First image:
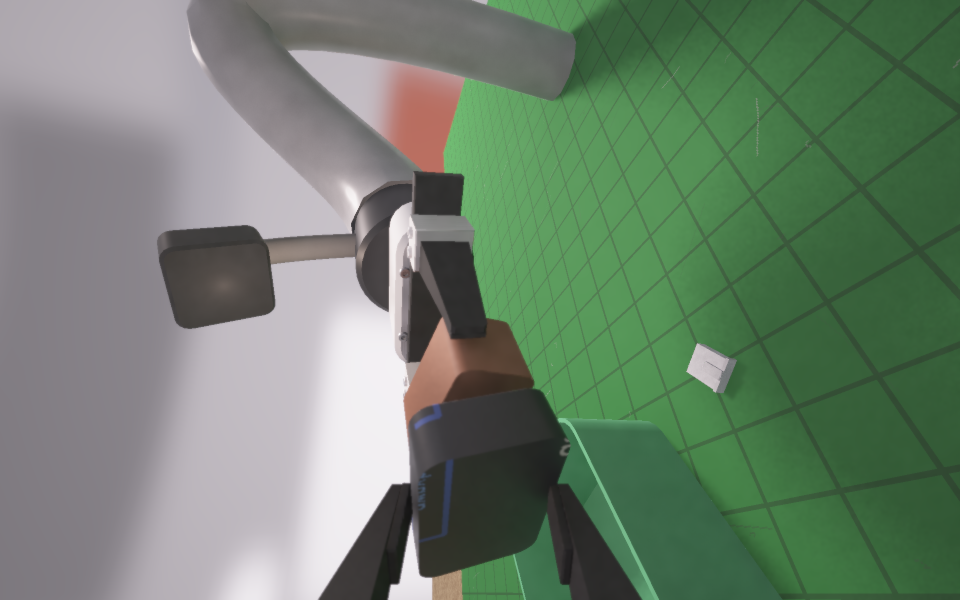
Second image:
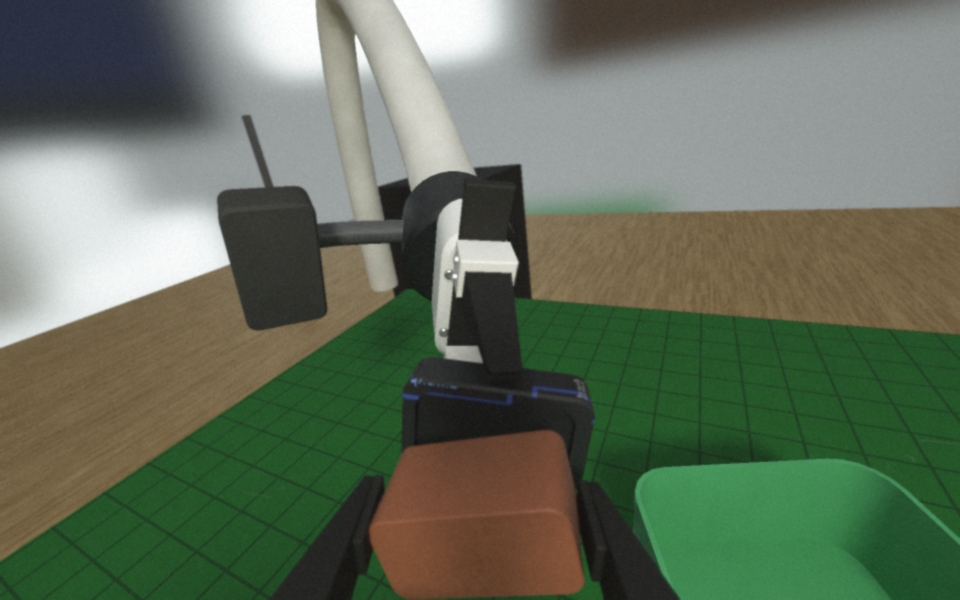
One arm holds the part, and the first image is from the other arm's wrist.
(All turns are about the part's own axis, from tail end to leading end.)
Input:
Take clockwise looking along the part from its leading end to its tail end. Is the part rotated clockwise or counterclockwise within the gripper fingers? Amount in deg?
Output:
Clockwise, 16 degrees
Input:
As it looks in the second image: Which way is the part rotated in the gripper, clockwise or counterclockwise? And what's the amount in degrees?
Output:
Counterclockwise, 16 degrees
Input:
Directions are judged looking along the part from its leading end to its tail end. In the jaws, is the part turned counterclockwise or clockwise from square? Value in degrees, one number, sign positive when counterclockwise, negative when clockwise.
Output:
-16
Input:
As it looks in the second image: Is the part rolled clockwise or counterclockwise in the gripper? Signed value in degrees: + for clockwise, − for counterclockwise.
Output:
-16
